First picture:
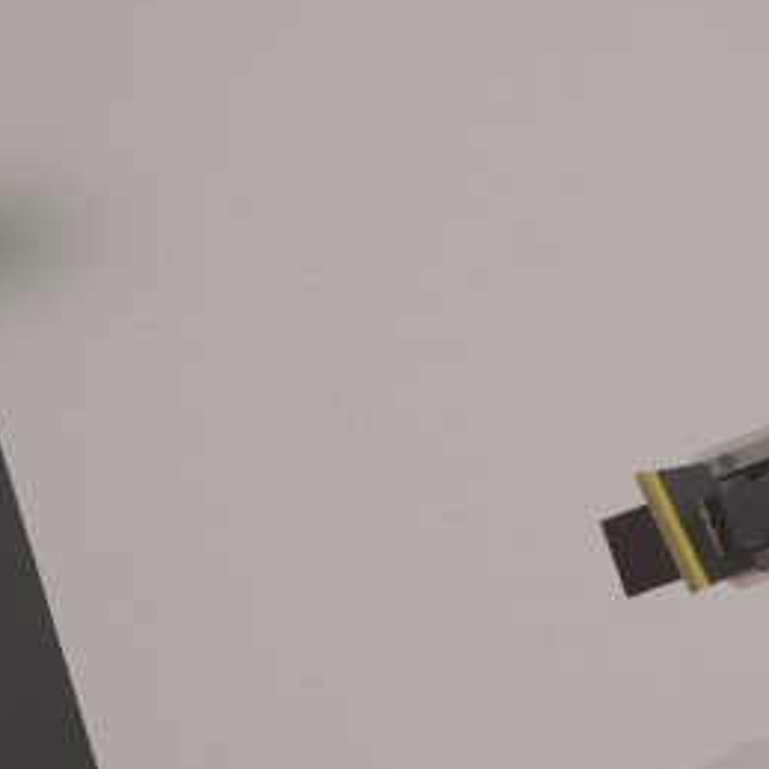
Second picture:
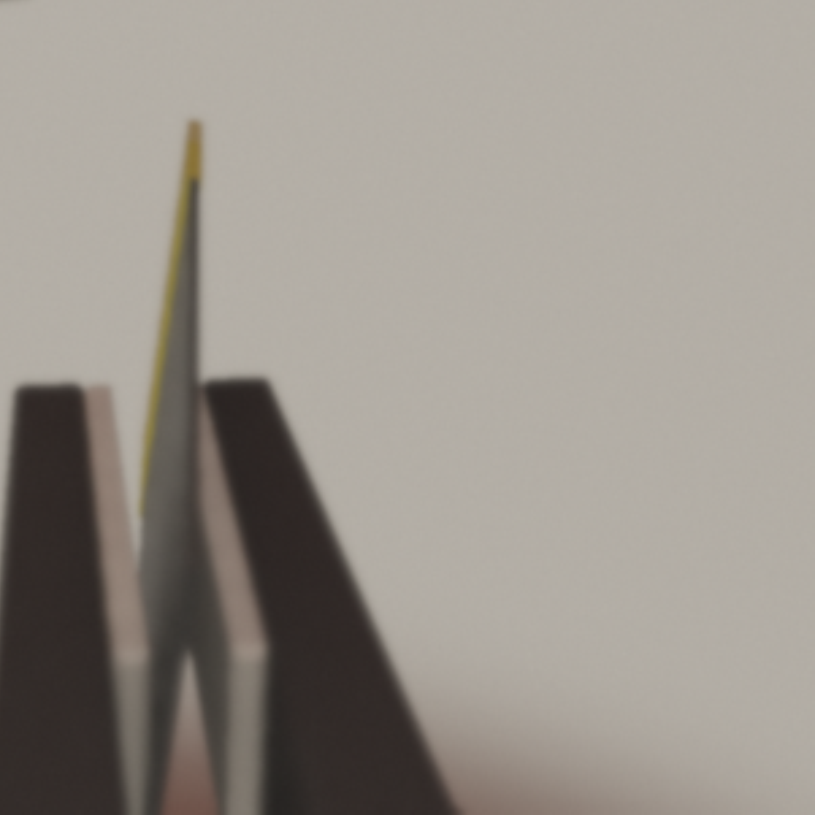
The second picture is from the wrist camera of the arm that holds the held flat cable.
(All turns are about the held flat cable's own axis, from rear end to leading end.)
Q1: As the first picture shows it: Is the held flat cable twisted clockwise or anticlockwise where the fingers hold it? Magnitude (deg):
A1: 7° anticlockwise
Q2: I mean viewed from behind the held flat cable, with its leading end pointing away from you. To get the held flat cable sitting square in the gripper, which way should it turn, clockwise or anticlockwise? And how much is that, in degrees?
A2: 7° anticlockwise
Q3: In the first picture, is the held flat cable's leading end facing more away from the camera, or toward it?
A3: toward
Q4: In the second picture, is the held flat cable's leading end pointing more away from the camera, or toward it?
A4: away
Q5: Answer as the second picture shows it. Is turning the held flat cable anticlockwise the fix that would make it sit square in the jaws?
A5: yes
